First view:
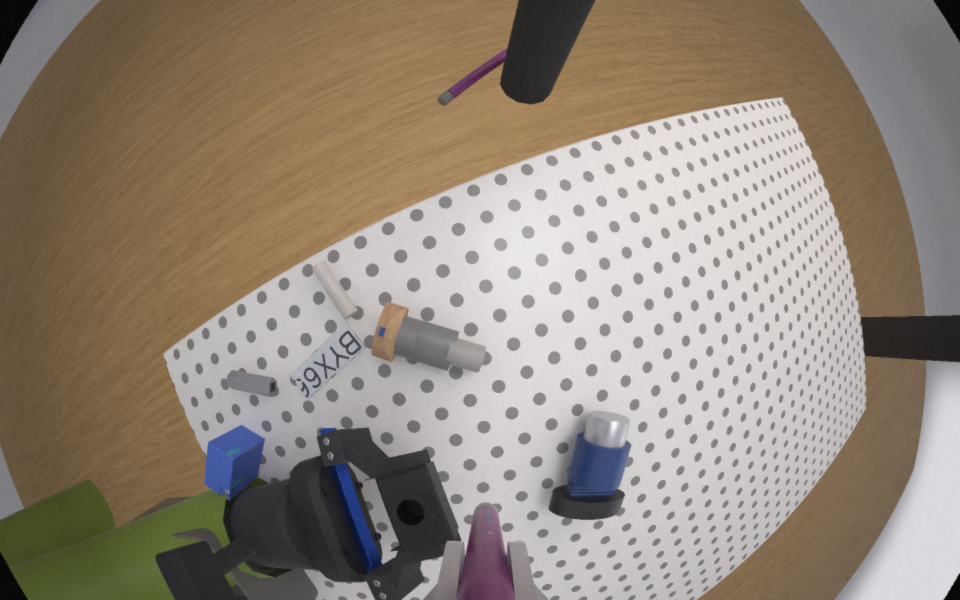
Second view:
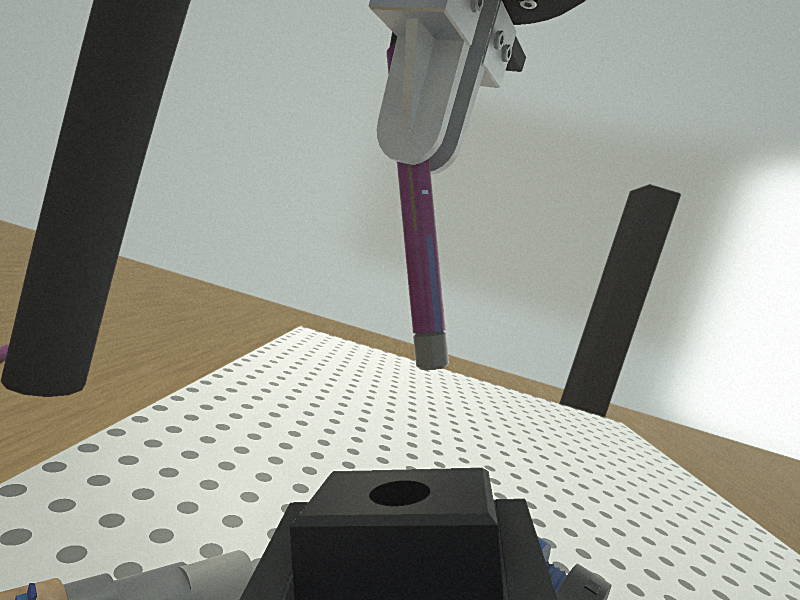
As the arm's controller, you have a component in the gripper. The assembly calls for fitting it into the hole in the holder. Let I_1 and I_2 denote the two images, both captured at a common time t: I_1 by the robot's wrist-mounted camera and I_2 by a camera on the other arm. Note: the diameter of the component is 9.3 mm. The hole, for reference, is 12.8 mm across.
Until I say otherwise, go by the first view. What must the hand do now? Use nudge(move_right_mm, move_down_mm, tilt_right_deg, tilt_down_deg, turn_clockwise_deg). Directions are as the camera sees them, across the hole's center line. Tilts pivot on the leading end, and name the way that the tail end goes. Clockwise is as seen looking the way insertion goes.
nudge(-33.2, 5.5, 1, 1, 0)
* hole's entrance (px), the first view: (410, 512)
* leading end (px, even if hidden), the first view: (485, 513)
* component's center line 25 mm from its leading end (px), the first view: (485, 527)
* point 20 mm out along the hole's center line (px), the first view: (400, 522)
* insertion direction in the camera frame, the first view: [-0.02, 0.39, 0.92]
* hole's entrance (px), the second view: (399, 492)
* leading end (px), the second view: (432, 368)
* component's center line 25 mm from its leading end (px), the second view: (424, 279)
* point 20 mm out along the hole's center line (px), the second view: (392, 395)
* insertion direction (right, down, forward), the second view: [0.07, 1.00, -0.02]
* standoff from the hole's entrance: 20.8 mm
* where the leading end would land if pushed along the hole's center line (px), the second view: (438, 442)
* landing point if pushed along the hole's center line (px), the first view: (484, 503)
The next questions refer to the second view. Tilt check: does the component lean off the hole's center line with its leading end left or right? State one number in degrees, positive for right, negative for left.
+1
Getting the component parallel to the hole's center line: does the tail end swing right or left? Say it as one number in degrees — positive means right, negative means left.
+1
